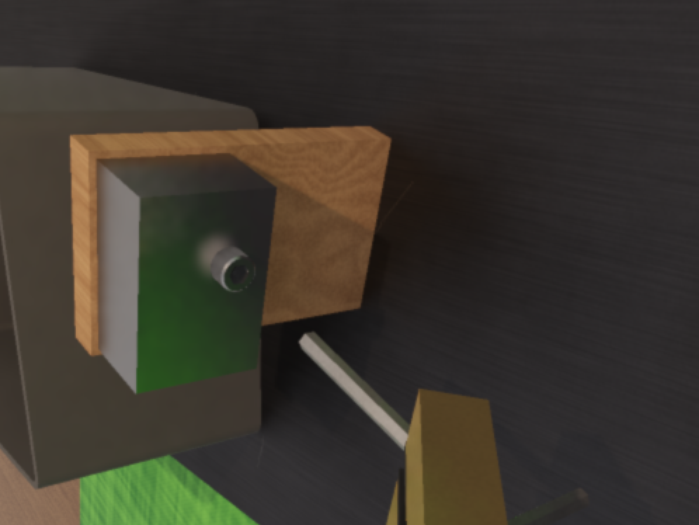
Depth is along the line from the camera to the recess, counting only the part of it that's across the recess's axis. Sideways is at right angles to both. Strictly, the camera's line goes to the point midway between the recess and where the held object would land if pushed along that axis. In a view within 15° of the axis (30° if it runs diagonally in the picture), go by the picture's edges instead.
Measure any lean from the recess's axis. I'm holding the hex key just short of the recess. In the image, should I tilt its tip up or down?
Down
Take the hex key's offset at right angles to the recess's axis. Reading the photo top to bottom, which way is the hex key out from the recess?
Toward the bottom
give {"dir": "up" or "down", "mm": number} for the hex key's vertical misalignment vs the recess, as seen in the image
{"dir": "down", "mm": 1}
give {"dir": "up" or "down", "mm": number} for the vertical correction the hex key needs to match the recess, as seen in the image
{"dir": "up", "mm": 1}
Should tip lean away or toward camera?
away
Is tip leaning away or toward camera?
toward
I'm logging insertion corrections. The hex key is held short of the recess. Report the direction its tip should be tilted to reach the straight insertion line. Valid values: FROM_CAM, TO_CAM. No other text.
FROM_CAM
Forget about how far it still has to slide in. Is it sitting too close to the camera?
No
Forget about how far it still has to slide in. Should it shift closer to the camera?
Yes
